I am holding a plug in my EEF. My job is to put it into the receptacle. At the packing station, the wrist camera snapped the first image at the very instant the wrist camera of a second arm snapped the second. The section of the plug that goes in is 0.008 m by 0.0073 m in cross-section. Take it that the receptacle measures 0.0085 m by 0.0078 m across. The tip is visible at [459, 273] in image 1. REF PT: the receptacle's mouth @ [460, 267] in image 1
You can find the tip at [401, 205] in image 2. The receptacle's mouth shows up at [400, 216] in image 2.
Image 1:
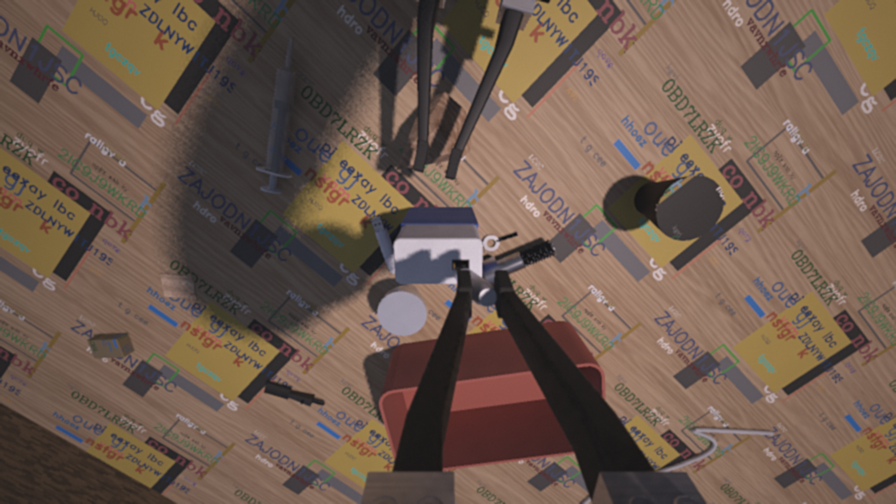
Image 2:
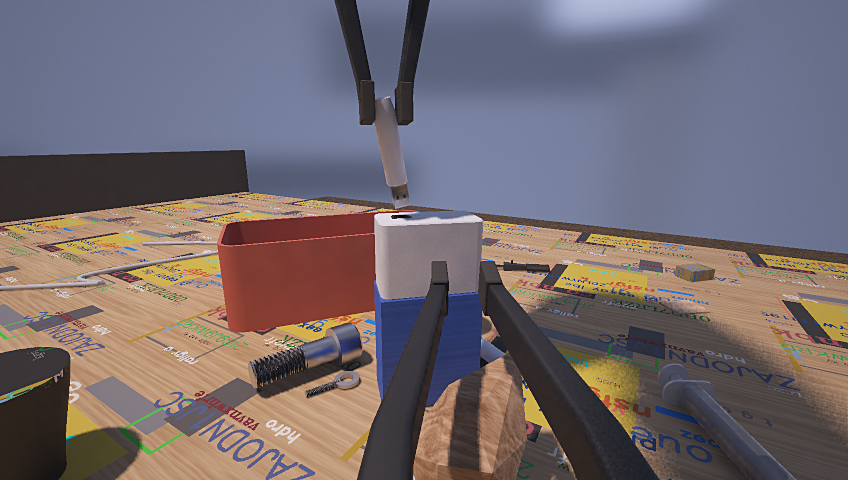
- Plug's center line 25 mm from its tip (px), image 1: [471, 283]
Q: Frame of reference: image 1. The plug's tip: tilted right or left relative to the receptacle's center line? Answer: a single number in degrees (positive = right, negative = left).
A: -12
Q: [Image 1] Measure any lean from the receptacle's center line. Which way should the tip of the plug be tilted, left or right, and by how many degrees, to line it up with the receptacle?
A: Right, 12 degrees
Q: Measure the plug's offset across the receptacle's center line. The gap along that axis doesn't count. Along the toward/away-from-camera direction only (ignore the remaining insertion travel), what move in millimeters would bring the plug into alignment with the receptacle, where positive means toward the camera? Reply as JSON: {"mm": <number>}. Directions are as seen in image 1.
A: {"mm": 2}
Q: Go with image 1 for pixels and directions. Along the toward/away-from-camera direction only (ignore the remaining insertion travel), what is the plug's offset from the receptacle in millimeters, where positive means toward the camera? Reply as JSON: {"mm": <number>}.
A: {"mm": -2}
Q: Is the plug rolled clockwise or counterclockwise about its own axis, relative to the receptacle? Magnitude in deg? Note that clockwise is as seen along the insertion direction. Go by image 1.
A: 2 degrees counterclockwise
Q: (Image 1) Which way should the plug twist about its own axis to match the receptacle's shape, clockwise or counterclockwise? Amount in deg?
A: 2 degrees clockwise
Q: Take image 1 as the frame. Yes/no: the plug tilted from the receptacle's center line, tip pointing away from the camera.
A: Yes
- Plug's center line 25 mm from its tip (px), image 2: [392, 157]
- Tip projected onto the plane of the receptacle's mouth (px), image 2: [401, 215]
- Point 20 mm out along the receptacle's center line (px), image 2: [400, 177]
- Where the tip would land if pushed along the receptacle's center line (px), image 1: [459, 270]
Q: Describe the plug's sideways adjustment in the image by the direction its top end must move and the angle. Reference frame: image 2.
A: Right, 10°
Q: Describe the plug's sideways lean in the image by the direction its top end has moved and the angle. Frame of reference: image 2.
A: Left, 10°
